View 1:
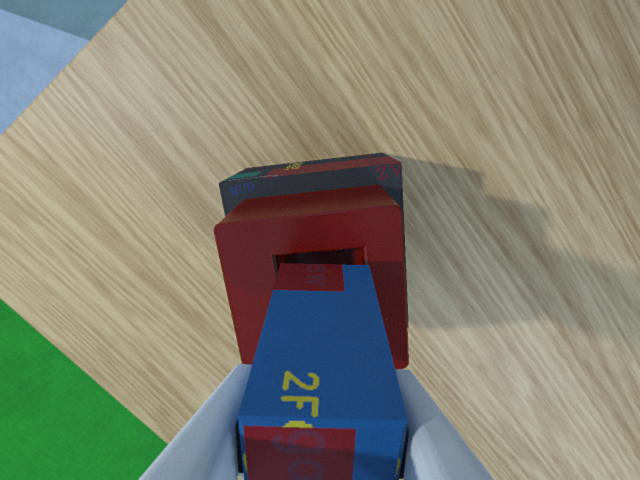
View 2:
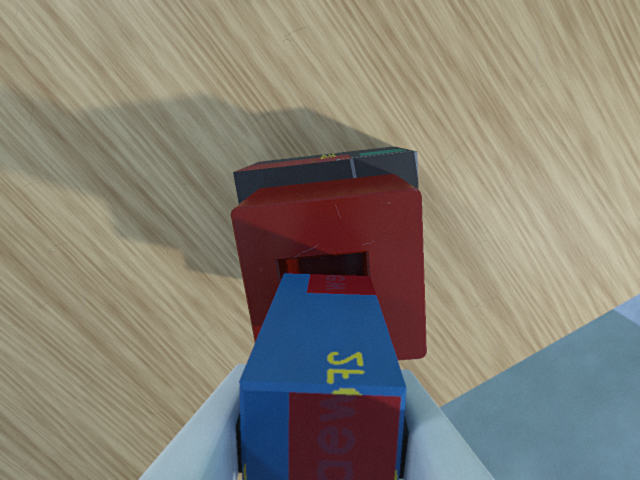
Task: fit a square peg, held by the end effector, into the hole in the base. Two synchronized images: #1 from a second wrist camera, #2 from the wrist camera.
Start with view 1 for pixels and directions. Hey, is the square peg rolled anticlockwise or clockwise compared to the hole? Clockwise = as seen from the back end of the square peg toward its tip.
Clockwise
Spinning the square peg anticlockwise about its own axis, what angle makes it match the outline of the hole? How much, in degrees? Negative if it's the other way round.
7.6
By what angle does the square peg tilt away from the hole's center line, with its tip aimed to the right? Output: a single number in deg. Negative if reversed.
-0.1
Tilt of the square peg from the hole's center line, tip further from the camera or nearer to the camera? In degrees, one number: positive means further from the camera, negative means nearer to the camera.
-4.2
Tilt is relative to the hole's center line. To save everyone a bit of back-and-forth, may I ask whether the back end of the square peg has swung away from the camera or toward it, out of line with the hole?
Away
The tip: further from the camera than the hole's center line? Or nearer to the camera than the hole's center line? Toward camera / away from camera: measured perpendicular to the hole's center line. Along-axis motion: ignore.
Nearer
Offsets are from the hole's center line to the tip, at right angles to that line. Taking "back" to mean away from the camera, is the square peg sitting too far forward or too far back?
too far forward
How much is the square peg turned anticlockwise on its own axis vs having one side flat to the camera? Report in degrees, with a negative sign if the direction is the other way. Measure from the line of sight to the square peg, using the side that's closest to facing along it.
-0.5
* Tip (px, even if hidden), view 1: (323,300)
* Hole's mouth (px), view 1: (324,292)
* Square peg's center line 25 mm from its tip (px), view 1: (323,342)
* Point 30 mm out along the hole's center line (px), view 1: (323,333)
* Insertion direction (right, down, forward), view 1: [0.02, -0.30, 0.95]
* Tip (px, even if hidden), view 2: (325,313)
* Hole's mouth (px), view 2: (326,297)
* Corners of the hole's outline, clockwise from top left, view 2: (277,261), (366,252), (372,331), (289,338)
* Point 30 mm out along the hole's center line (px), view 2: (325,337)
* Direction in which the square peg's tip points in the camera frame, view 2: [0.03, -0.21, 0.98]
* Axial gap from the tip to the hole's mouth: 10.4 mm
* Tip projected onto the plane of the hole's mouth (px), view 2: (326,301)
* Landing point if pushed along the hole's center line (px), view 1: (324,288)
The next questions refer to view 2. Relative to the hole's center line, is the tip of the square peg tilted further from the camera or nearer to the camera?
Further
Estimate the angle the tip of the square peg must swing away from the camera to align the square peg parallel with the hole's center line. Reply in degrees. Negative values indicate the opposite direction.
-4.2
